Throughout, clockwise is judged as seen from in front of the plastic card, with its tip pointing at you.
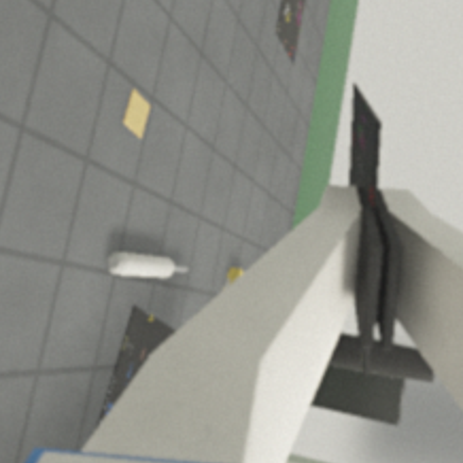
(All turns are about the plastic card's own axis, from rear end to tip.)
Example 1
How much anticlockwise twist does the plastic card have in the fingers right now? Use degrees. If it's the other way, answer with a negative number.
-2
